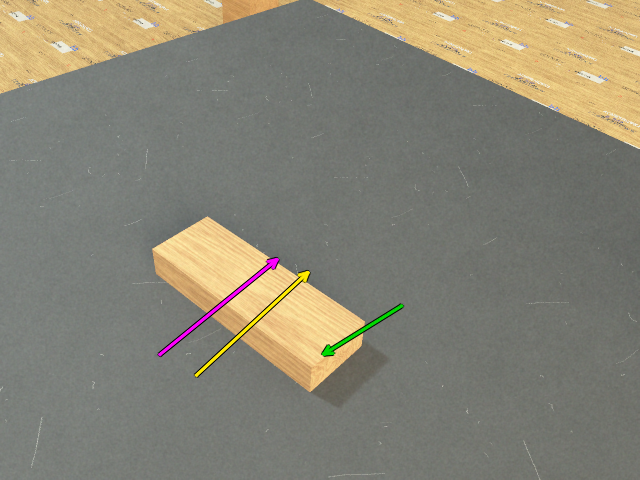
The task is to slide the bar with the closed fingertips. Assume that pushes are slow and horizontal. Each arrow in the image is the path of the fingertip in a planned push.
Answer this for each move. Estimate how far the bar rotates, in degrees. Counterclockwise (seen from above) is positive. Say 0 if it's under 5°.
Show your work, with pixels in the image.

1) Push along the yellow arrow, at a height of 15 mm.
Center of mass: (253, 296)
Path: (196, 375) to (307, 272)
Looking along the push, its line passes 16 mm right of the center of mass.
Pushing on the right turns it counterclockwise.
Answer: 47
